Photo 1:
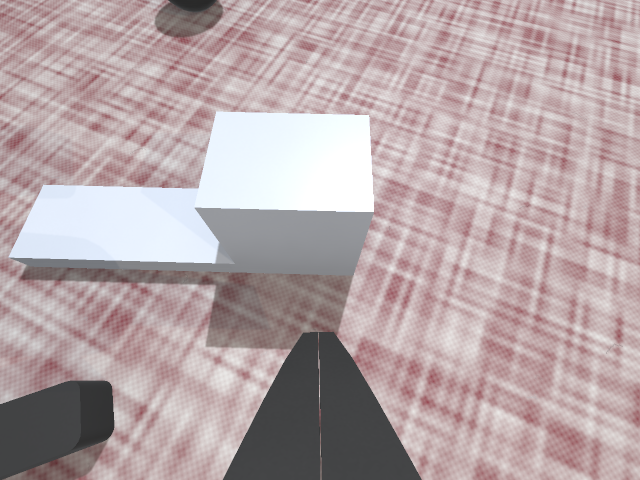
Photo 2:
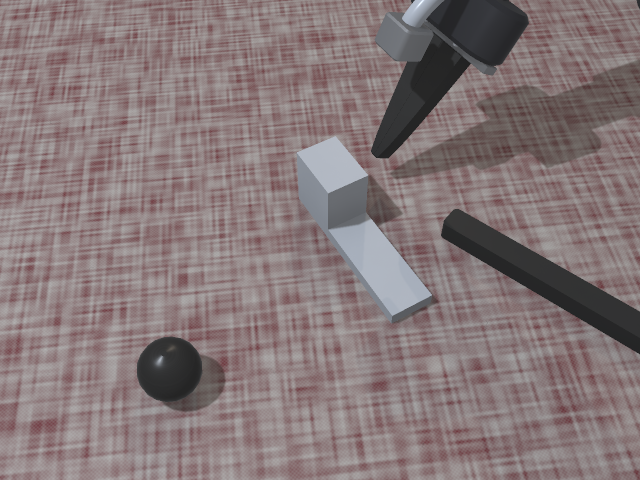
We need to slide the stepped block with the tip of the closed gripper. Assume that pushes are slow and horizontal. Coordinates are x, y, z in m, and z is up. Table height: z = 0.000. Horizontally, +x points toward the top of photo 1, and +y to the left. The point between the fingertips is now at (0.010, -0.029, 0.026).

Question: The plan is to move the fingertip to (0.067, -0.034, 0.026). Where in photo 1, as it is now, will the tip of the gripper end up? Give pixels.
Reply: (331, 190)

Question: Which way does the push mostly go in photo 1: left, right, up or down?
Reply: up

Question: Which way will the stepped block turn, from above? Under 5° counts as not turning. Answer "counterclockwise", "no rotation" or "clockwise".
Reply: counterclockwise

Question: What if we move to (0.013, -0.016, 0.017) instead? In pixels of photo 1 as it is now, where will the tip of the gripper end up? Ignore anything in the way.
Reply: (278, 344)

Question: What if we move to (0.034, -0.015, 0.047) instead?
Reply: (266, 249)
